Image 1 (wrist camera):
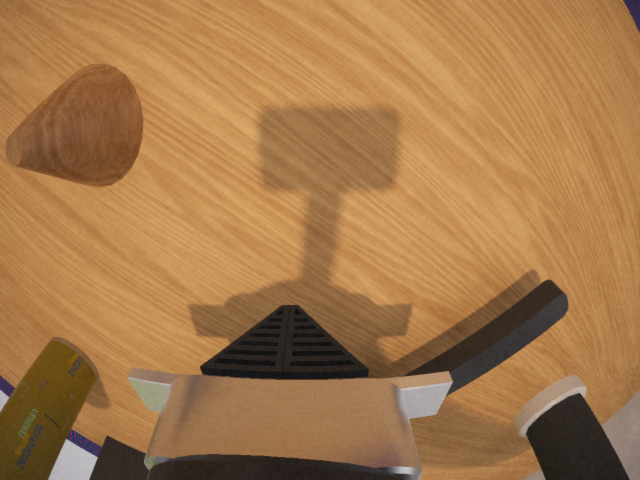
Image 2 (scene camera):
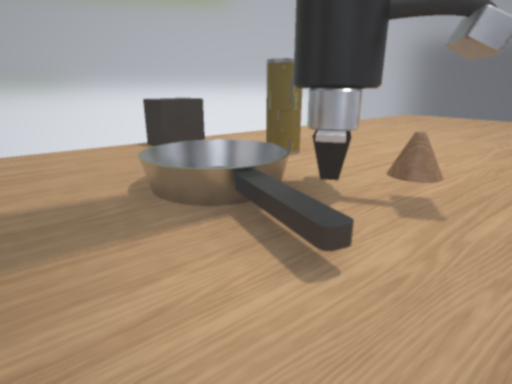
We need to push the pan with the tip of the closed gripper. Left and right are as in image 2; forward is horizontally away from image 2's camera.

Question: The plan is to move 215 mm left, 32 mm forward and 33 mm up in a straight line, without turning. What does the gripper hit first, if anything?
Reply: The pan
